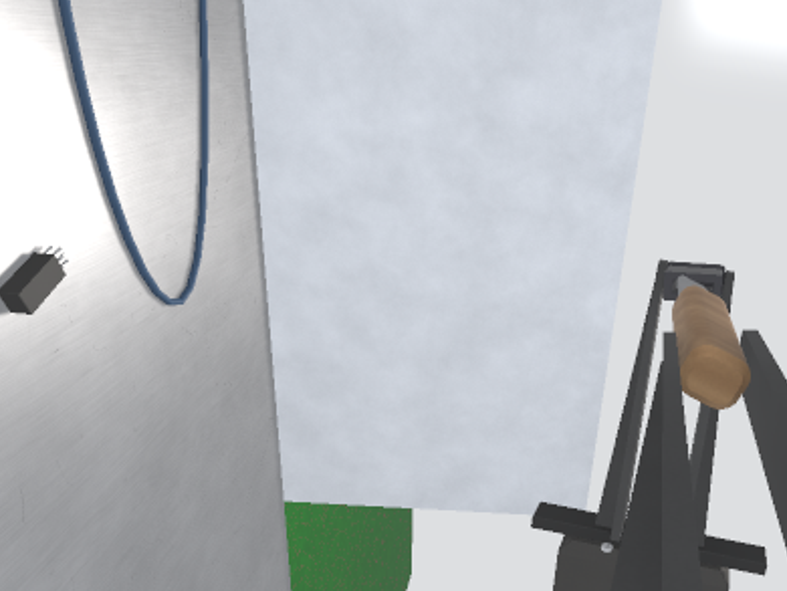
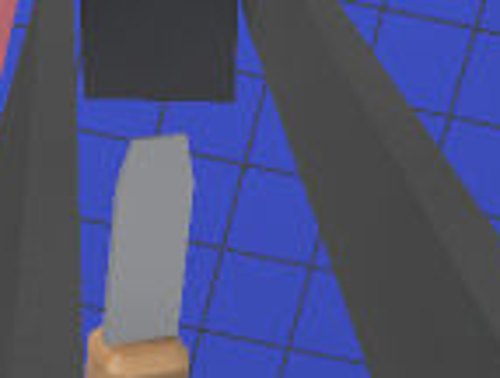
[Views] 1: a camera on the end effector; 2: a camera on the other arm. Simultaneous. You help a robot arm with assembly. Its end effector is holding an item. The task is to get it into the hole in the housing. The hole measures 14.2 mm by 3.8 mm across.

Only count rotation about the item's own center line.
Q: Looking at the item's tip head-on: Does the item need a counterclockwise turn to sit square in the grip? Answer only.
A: No
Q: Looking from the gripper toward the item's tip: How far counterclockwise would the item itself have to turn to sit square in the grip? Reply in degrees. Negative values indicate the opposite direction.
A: +30
